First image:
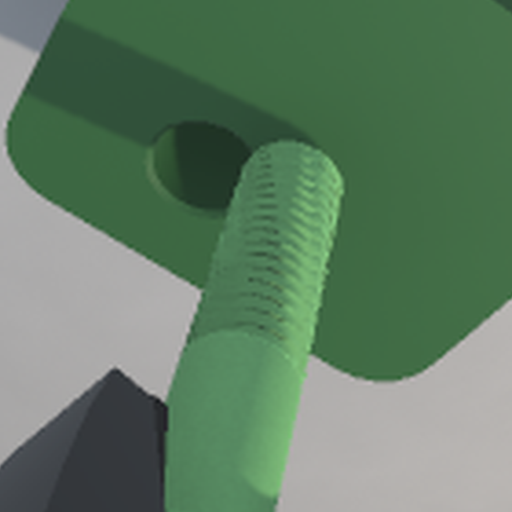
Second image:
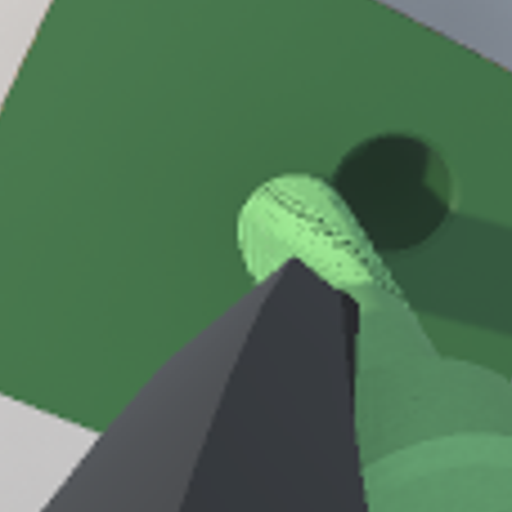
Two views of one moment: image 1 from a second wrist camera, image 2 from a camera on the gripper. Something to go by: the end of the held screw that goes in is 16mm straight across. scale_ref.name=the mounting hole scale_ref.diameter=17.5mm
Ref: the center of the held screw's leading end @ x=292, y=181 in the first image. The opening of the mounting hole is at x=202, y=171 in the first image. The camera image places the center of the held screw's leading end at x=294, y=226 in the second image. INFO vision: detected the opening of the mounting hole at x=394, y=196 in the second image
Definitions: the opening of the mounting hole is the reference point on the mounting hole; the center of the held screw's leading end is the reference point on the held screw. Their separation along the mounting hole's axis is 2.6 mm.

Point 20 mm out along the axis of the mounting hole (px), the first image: x=169, y=249
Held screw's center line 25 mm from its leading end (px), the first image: x=264, y=288
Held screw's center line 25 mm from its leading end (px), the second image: x=323, y=292
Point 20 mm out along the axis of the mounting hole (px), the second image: x=432, y=241
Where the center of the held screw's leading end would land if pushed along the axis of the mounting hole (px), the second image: x=291, y=220
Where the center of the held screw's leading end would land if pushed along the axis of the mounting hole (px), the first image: x=295, y=171

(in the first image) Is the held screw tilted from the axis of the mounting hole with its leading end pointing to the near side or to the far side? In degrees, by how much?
1° to the far side

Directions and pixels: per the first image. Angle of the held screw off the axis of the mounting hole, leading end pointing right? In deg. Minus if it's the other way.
-1

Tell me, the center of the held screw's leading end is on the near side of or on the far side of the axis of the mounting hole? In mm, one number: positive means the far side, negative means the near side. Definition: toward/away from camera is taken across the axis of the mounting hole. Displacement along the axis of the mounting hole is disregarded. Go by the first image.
-6

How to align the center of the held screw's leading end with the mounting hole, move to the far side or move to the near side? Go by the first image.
Far side
